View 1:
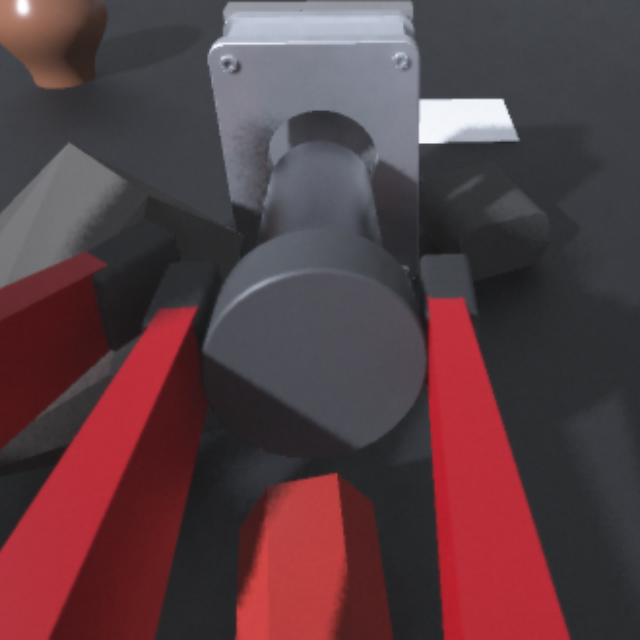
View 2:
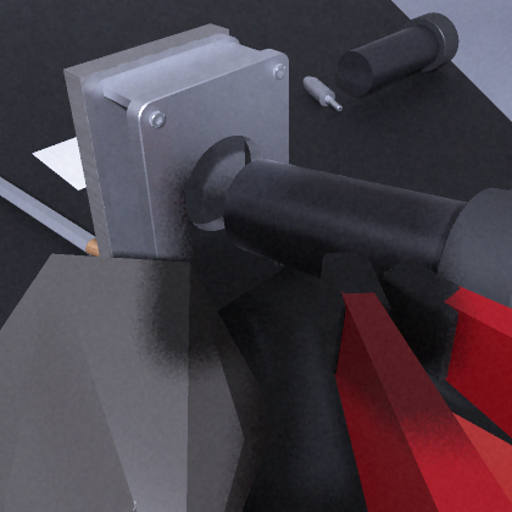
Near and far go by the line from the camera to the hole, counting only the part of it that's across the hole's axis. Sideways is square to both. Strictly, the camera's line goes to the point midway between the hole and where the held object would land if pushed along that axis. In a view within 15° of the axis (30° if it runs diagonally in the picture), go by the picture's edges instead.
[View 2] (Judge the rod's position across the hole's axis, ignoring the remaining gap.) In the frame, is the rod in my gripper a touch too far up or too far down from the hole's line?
down

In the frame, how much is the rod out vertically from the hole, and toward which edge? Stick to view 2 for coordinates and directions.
0.9 mm, toward the bottom edge

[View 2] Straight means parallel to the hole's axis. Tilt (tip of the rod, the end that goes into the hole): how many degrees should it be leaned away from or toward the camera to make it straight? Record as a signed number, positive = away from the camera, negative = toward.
-5°

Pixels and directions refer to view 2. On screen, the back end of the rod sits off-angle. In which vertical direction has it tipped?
Up
